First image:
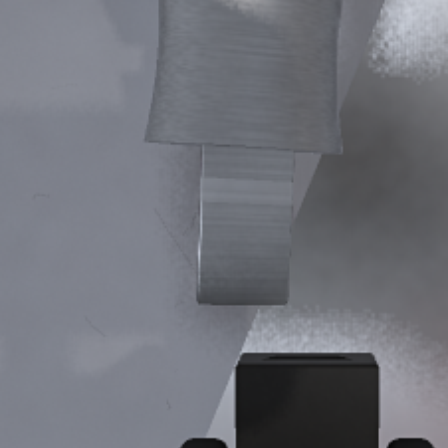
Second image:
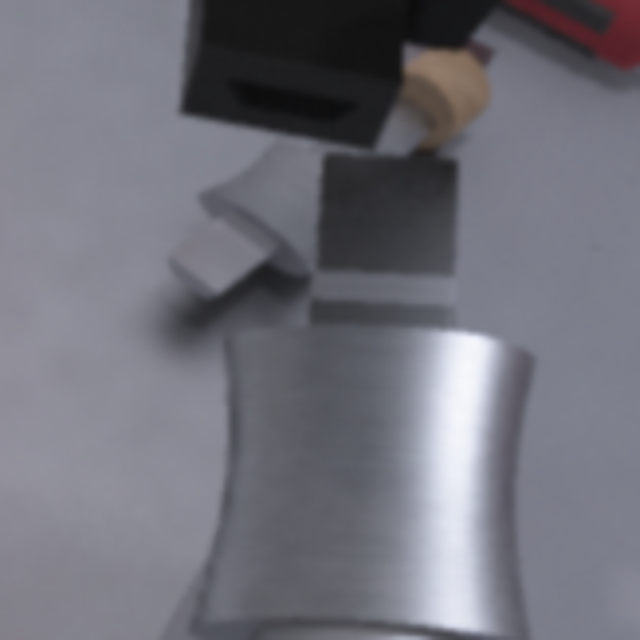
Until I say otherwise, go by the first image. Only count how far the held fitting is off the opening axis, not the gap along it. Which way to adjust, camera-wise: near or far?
Far.
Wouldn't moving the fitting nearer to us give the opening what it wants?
No
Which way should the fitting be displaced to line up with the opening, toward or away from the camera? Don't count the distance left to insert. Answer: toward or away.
away
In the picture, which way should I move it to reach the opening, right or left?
right
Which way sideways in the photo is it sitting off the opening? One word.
left
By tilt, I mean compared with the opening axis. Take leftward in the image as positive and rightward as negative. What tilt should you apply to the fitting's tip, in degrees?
-3°
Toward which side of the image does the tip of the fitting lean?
Left
